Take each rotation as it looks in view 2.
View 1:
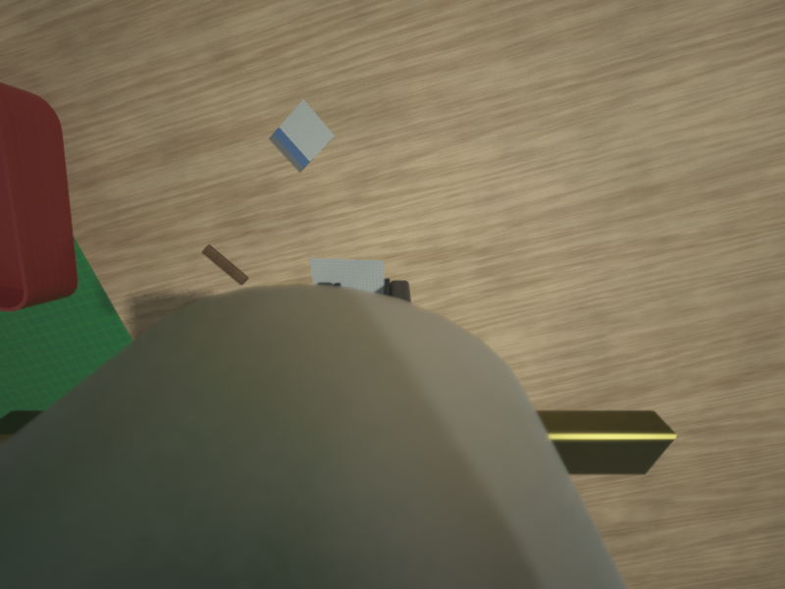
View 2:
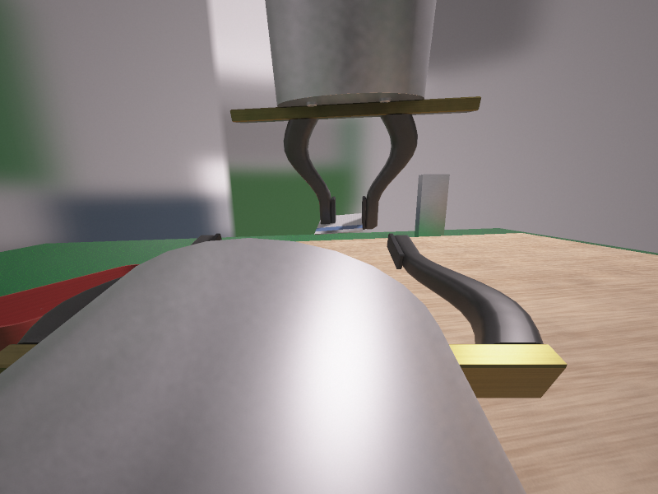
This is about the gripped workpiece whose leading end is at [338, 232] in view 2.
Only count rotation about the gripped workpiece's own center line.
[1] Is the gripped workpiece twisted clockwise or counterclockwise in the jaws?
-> Counterclockwise
